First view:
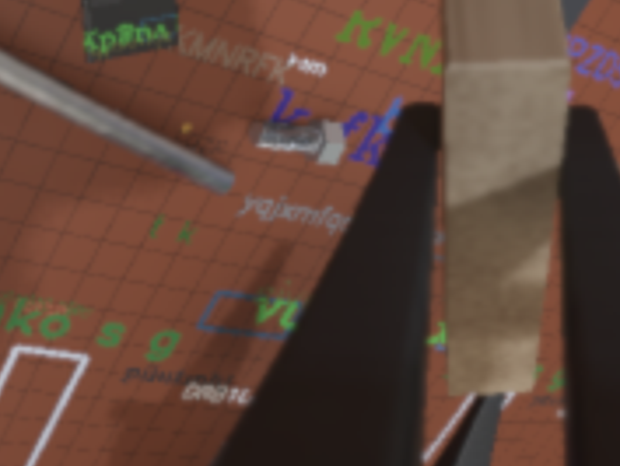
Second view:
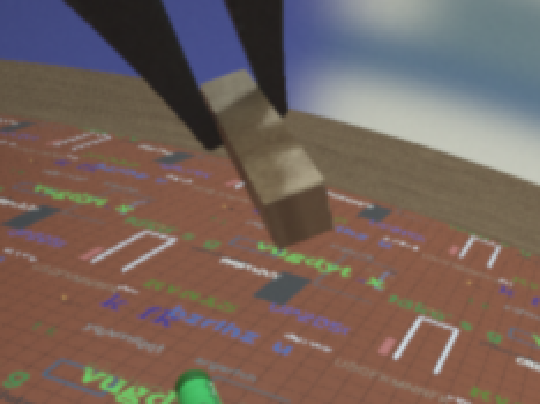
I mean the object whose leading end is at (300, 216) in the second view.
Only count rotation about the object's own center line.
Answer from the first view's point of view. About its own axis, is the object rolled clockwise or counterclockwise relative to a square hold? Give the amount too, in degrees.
5° counterclockwise
